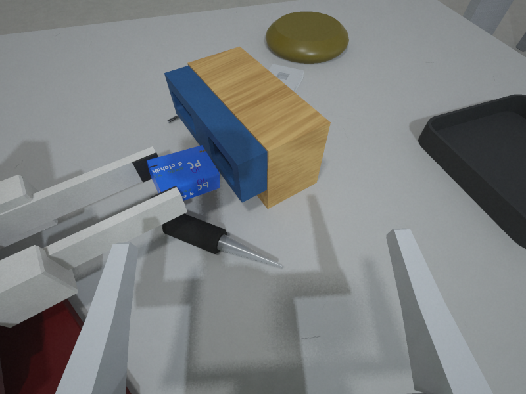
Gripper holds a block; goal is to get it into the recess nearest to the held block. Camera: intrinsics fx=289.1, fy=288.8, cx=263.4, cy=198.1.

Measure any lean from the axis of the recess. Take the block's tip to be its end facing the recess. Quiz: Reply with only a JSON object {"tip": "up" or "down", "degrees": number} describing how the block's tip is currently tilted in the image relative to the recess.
{"tip": "down", "degrees": 7}

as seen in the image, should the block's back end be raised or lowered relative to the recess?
it should be lowered.

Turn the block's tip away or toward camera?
toward

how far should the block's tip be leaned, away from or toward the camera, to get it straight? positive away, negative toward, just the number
-4°
